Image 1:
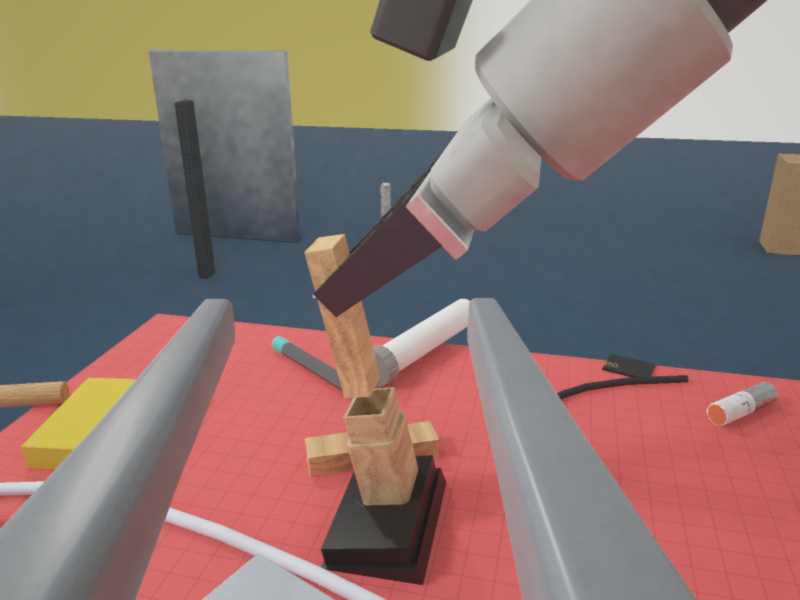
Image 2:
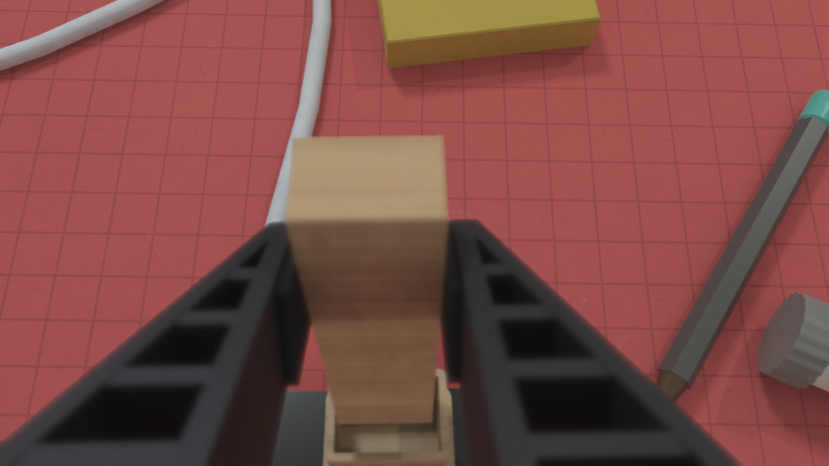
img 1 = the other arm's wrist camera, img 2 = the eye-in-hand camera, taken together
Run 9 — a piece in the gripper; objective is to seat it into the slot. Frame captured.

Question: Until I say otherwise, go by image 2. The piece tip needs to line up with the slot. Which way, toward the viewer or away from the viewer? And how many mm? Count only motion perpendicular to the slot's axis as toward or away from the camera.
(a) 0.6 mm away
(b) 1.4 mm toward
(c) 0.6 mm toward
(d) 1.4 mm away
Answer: b

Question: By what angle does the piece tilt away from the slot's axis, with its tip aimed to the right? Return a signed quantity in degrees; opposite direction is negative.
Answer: 0

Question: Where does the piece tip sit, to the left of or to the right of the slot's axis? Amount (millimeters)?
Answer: 0.2 mm left

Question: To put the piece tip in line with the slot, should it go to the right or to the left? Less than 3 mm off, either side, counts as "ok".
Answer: ok
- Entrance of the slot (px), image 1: [369, 402]
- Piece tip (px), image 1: [362, 387]
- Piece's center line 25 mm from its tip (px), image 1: [350, 341]
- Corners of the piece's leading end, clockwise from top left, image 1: [355, 378], [380, 376], [370, 396], [344, 398]
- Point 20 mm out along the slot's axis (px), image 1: [360, 366]
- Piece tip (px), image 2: [385, 393]
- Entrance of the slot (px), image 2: [387, 413]
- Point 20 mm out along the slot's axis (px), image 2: [385, 379]
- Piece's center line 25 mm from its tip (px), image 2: [381, 343]
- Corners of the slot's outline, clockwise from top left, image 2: [336, 377], [438, 376], [441, 451], [333, 453]
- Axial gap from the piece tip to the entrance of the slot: 8.7 mm
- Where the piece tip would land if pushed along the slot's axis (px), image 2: [386, 407]
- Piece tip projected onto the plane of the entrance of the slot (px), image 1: [366, 402]

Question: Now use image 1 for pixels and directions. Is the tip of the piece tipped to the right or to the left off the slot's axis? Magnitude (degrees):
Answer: 0°
